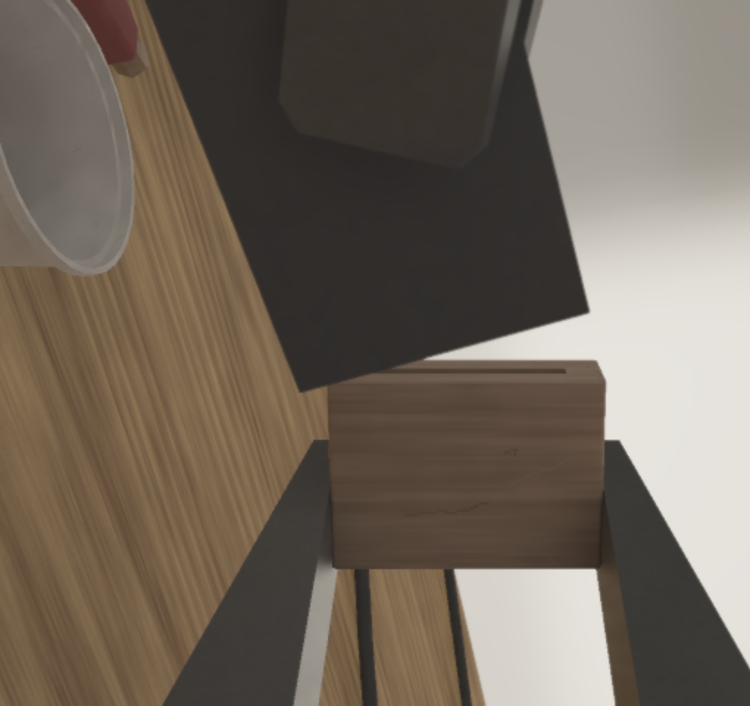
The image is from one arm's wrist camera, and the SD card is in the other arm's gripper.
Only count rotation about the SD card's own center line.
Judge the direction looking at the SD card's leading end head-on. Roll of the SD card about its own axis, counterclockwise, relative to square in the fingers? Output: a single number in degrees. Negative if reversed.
-9
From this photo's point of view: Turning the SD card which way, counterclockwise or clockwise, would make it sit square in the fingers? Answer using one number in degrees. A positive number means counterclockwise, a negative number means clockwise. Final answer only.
-9
